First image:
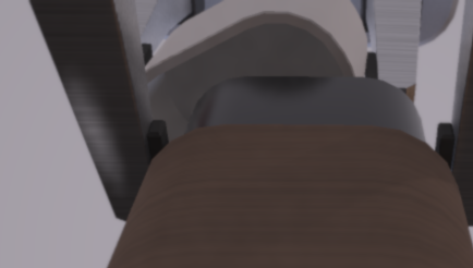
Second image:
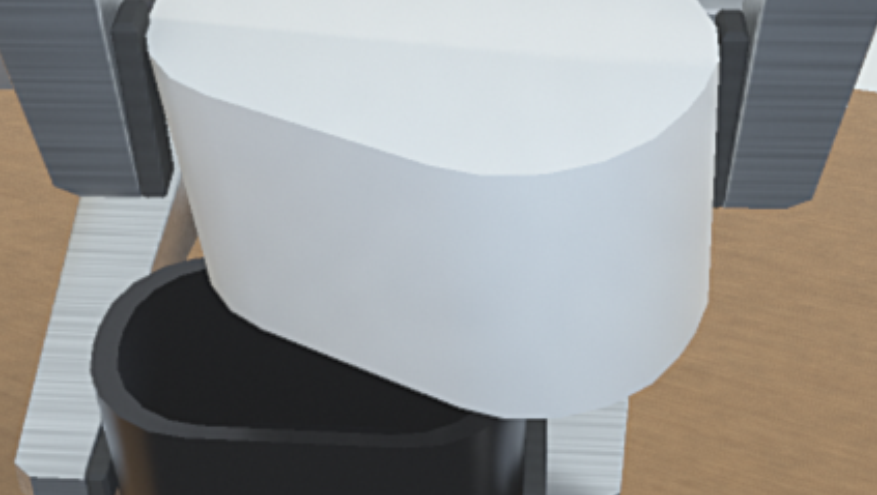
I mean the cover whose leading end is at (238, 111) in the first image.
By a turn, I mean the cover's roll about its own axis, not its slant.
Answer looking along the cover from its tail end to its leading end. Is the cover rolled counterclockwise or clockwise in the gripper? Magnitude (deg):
30° clockwise
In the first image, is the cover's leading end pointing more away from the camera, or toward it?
Toward
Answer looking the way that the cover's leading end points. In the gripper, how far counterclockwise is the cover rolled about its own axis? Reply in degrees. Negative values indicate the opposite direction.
-30
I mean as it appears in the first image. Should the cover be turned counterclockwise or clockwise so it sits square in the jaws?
Clockwise
